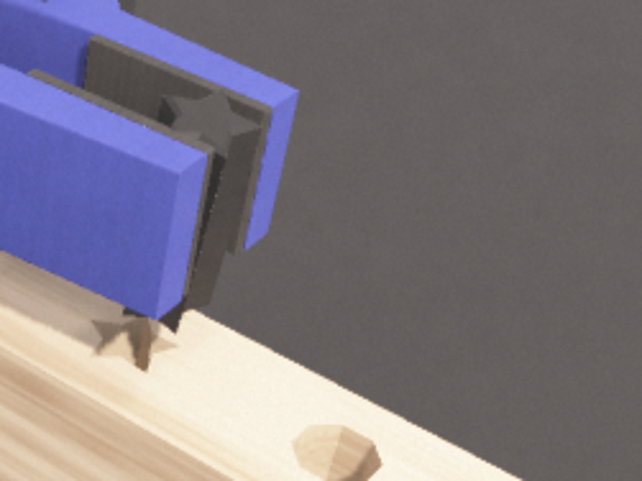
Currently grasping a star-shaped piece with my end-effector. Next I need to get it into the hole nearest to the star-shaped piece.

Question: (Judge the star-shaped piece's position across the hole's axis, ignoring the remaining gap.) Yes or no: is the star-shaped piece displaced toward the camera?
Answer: No
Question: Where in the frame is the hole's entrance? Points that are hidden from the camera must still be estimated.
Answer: [130, 341]
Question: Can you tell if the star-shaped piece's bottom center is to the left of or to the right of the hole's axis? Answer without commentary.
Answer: right
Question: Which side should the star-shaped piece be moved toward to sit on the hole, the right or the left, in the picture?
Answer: left
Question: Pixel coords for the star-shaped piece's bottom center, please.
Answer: [160, 302]
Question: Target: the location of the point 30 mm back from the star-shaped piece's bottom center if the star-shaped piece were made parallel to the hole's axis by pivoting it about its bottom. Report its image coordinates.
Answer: [195, 99]
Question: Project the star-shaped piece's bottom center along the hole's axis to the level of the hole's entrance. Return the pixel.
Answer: [154, 339]
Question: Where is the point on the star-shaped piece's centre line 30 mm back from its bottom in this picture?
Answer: [205, 128]
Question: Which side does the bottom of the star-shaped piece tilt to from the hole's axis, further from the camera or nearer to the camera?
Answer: further
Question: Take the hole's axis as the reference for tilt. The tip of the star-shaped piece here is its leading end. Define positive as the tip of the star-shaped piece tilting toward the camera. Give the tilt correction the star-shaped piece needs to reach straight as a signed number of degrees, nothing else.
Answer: 10
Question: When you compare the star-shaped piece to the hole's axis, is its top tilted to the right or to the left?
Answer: right
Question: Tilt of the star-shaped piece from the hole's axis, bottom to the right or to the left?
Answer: left
